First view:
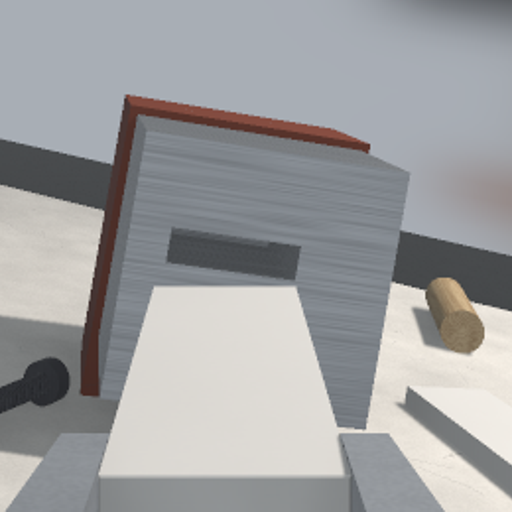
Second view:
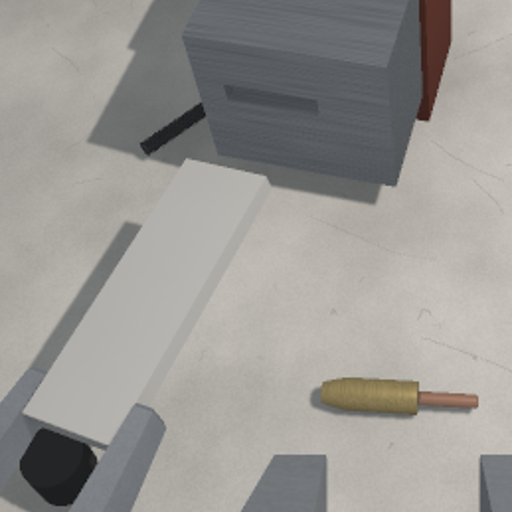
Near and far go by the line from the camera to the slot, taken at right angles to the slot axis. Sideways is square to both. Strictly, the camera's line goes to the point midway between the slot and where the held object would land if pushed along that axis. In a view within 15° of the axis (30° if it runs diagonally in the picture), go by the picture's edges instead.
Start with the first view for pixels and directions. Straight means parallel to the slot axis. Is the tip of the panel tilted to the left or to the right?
The tip is tilted to the right.
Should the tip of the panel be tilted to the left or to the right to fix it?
The tip should be tilted to the left.
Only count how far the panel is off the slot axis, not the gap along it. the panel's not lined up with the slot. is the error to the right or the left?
to the left
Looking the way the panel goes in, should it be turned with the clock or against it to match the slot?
With it
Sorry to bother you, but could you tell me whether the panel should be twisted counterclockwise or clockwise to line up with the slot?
Clockwise
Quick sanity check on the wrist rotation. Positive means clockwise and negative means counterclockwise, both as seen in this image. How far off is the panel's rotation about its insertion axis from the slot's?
-10°
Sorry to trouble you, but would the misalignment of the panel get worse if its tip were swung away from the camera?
Yes
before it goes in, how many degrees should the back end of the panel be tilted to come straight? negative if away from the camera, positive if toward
-5°
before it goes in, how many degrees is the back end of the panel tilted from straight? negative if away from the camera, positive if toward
+5°
